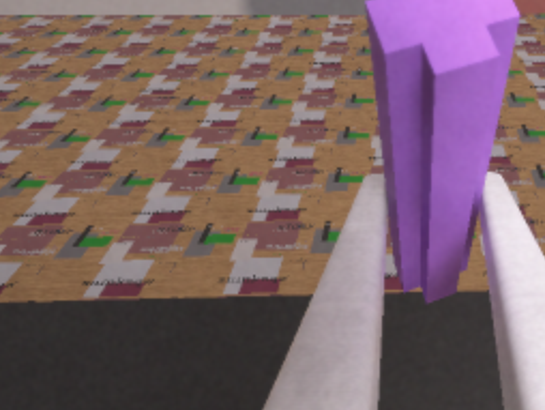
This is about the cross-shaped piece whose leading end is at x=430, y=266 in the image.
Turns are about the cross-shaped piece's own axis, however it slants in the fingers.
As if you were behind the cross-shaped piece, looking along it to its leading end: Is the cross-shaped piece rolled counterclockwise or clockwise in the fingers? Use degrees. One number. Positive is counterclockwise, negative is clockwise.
19
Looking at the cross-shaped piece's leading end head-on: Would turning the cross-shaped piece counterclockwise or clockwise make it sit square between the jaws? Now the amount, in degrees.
Counterclockwise, 19°
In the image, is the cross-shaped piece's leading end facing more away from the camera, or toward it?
Away
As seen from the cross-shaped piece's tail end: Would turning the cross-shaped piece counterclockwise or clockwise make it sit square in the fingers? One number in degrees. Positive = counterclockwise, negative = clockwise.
-19
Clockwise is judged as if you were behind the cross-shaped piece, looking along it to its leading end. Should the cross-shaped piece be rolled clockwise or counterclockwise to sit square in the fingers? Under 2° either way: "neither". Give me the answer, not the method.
Clockwise
